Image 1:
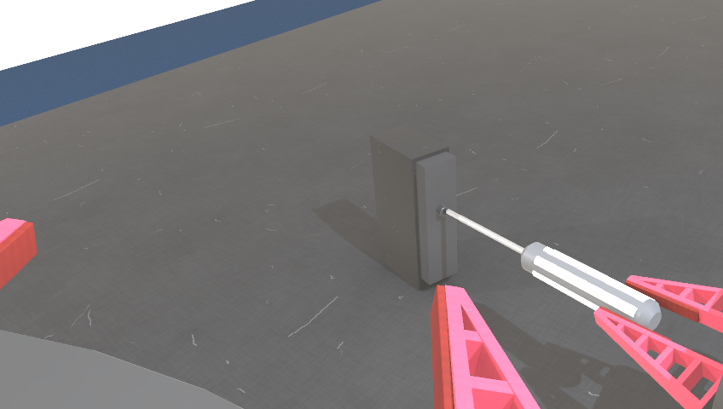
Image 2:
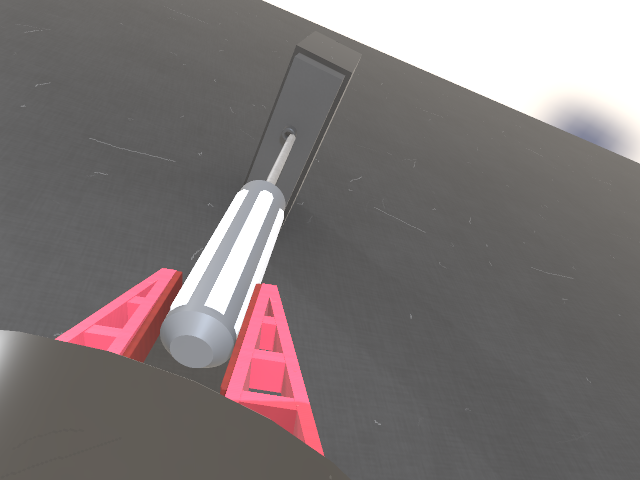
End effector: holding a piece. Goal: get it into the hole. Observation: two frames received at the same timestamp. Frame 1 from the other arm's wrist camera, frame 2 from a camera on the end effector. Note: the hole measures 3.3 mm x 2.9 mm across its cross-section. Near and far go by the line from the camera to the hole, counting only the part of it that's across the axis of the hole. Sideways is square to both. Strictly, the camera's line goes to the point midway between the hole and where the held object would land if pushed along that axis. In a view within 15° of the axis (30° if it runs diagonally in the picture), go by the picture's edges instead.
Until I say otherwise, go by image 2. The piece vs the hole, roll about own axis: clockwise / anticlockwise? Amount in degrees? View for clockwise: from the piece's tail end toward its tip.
Can't tell exactly from this view: somewhere between 8° anticlockwise and 39° anticlockwise. I'd look again from closer, or from another side.

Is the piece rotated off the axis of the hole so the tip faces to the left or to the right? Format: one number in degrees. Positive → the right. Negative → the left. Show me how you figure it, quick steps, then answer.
Tip at (291, 137)
50 mm back along its center line: (267, 190)
If it were straight, that would be at (256, 189)
The difference has a component of 10.4 px to the right
At about 3.17 px/mm, that's 10.4 / 3.17 = 3.3 mm
Its tail end leans asin(3.3 / 50) = 4° that way, so its tip points to the left
=> -4

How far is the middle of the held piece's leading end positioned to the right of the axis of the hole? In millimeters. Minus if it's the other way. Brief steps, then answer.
Tip at (291, 137), hole at (288, 135)
Gap along the axis ≈ 0.2 mm
Pushed straight in, it lands at (292, 137)
Its miss has a component of 3.9 px to the right
Scale that way ≈ 2.47 px/mm
Offset = 3.9 / 2.47 = 1.6 mm
=> 1.6
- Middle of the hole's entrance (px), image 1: (444, 212)
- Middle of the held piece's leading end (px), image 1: (447, 211)
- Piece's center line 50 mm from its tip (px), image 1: (518, 249)
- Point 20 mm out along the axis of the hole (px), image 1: (469, 227)
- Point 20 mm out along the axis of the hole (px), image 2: (275, 152)
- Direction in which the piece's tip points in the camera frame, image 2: [0.10, -0.51, 0.86]
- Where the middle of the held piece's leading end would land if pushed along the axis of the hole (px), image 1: (447, 211)

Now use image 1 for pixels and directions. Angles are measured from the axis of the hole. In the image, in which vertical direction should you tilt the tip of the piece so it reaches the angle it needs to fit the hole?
Up

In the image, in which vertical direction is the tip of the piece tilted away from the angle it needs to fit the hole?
Down

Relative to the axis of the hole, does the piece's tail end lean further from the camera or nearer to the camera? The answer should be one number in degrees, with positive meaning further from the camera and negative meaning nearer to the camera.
1
